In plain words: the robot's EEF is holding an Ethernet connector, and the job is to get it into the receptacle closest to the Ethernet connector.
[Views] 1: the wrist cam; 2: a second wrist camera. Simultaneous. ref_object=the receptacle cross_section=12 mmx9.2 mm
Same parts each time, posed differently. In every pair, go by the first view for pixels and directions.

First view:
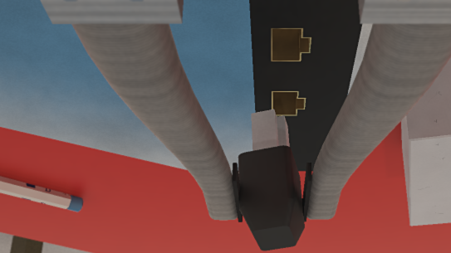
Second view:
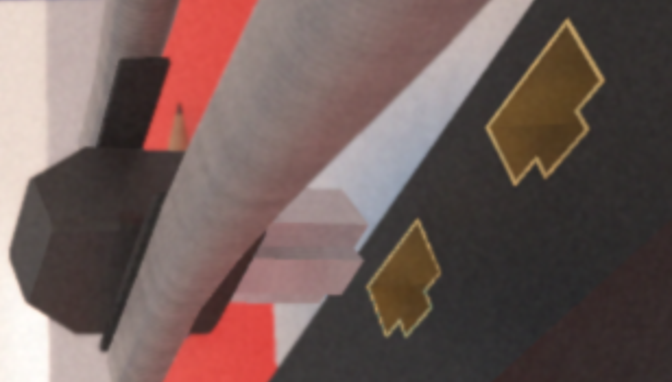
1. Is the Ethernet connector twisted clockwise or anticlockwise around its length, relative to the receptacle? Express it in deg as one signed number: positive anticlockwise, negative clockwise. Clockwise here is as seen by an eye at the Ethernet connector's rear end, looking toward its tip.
+12
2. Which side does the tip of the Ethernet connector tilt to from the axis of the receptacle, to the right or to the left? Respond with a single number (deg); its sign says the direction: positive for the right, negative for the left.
-3
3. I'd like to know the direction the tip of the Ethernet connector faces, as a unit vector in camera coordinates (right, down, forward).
[-0.06, -0.85, 0.52]

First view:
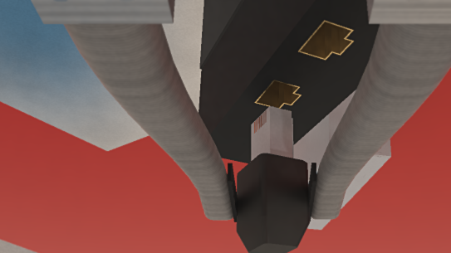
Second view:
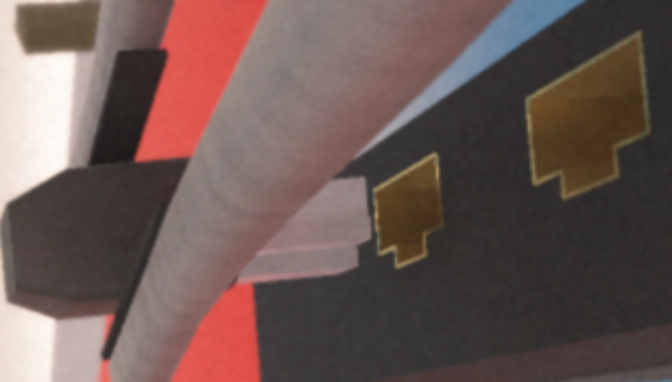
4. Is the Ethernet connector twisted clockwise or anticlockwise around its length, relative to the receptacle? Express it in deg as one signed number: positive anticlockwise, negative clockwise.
-2
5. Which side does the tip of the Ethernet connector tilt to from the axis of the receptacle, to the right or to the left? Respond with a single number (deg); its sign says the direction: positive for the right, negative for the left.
-1
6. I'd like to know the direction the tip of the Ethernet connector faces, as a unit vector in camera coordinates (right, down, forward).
[-0.01, -0.95, 0.31]

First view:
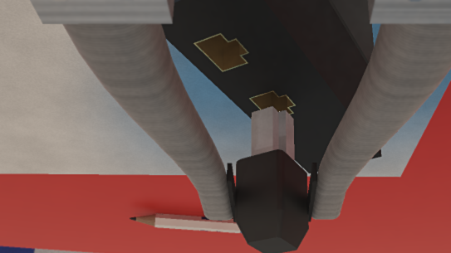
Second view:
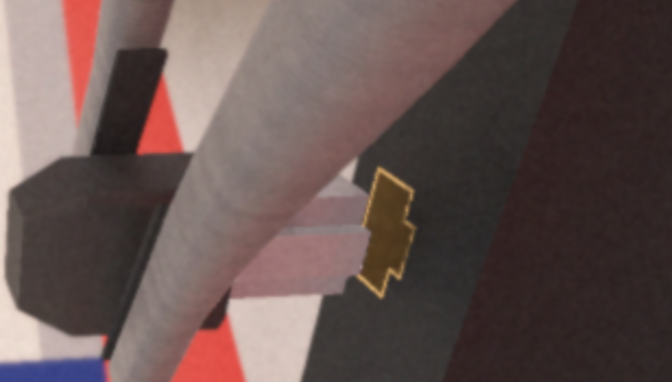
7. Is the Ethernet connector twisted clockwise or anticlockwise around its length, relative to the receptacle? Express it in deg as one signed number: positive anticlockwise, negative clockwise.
0
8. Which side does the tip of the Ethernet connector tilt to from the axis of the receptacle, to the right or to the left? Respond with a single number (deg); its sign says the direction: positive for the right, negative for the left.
0
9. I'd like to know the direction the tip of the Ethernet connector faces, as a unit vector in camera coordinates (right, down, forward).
[-0.01, -0.92, 0.38]

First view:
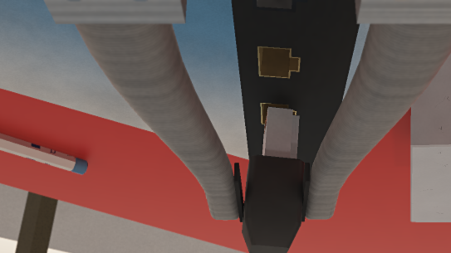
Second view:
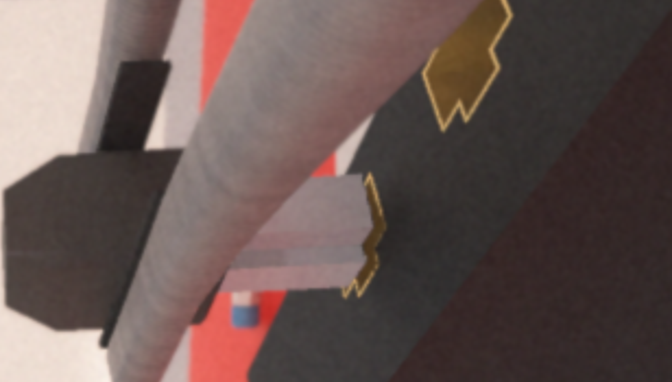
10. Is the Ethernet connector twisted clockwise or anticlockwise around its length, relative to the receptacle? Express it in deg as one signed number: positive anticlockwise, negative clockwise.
-6
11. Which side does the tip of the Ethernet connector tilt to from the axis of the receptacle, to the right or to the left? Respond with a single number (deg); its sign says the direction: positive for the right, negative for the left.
-1
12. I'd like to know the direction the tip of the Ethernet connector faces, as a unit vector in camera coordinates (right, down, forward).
[0.06, -0.96, 0.28]

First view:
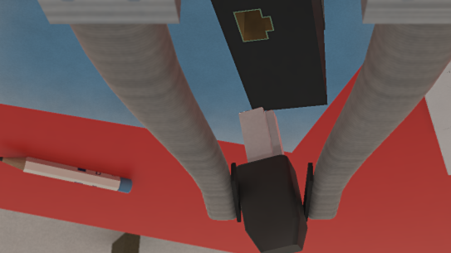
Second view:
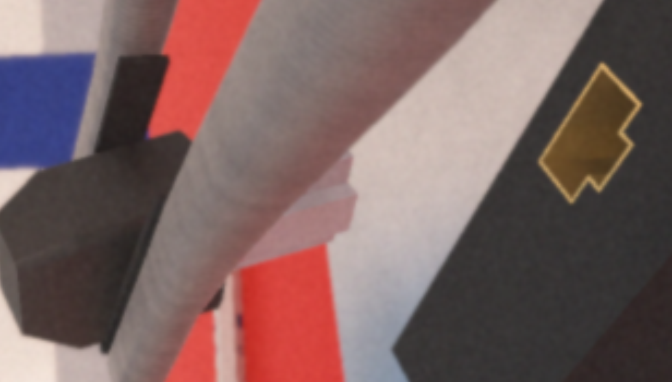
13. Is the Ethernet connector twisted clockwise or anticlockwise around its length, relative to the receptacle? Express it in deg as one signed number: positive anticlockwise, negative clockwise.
+2
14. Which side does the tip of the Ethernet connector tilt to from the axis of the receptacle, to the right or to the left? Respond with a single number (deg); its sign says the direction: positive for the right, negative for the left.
-11
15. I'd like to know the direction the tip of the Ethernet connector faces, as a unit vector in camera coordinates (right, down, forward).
[-0.19, -0.95, 0.24]
